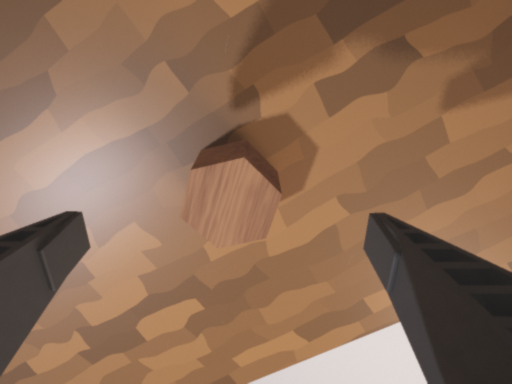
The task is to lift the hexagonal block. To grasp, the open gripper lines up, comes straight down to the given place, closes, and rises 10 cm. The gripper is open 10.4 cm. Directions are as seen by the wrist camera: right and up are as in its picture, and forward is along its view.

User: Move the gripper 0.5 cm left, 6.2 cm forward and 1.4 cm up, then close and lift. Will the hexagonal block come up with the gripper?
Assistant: Yes
